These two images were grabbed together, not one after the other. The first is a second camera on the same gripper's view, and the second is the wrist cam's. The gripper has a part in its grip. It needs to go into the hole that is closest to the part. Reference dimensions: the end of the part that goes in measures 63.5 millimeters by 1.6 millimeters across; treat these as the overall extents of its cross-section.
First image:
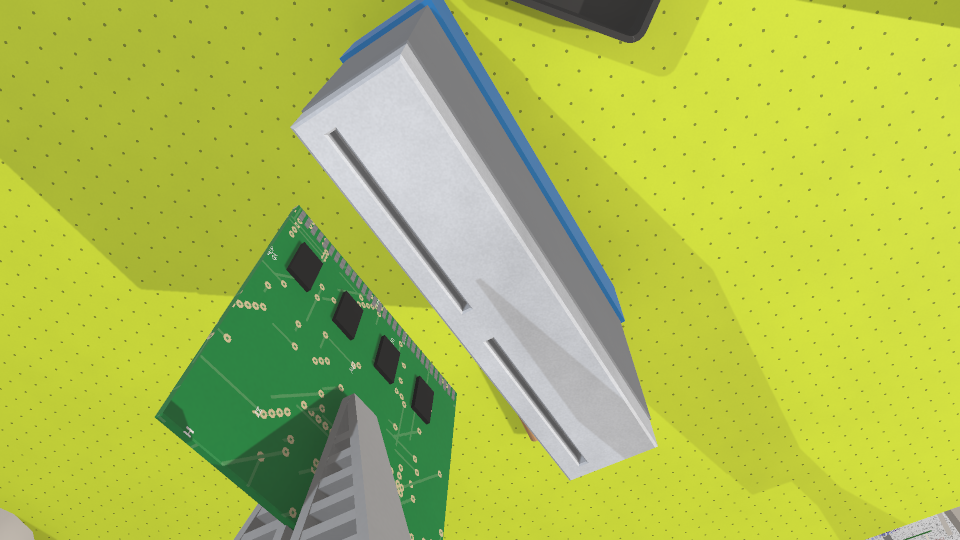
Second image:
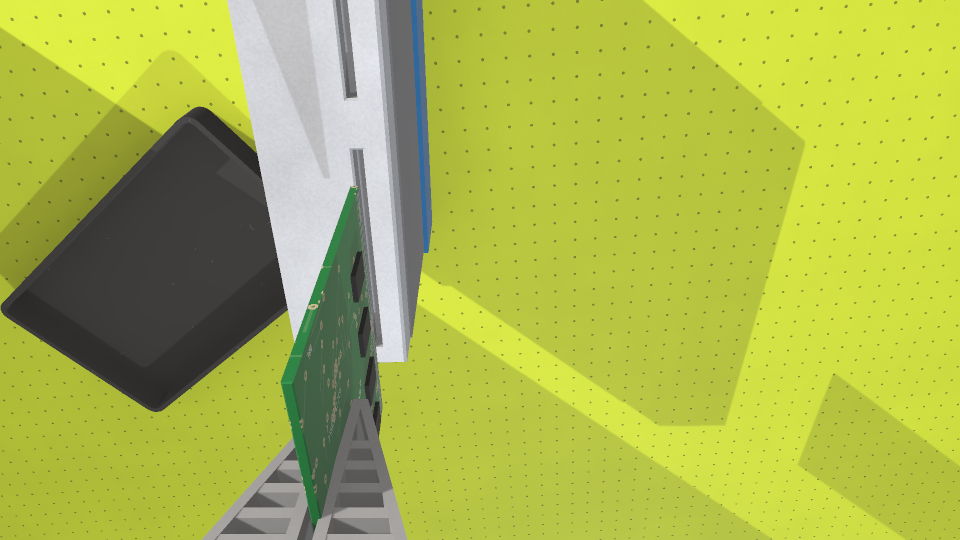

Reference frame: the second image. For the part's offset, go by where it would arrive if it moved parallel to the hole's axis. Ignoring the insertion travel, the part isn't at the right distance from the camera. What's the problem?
It's too close to the camera.

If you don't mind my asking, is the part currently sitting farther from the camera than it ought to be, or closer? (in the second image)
closer

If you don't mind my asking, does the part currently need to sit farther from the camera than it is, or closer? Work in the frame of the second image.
farther

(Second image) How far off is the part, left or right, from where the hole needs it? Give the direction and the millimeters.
3.3 mm right

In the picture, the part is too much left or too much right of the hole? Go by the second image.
Too much right

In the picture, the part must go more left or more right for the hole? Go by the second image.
More left
